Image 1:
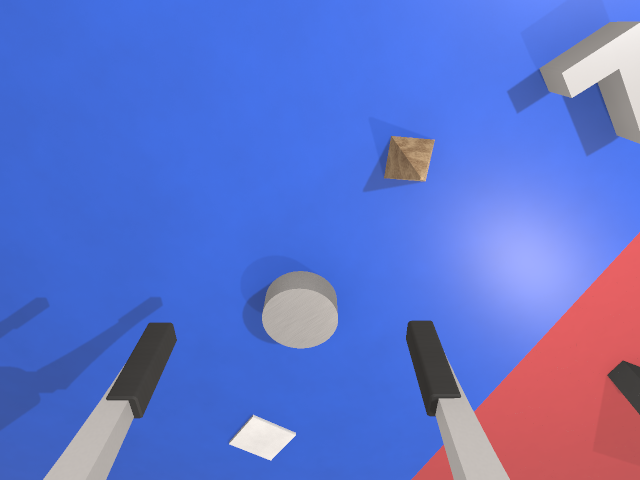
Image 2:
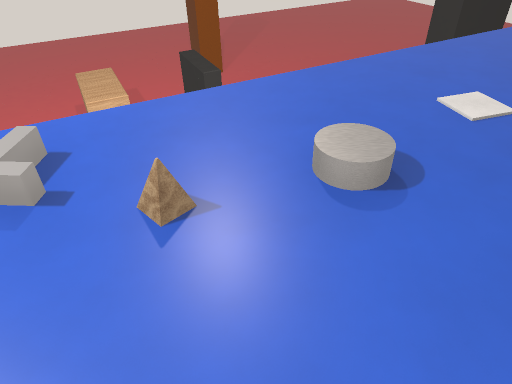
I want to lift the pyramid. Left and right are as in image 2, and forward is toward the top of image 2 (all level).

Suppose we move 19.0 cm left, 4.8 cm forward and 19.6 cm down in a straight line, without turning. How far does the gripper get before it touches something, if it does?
About 24.3 cm
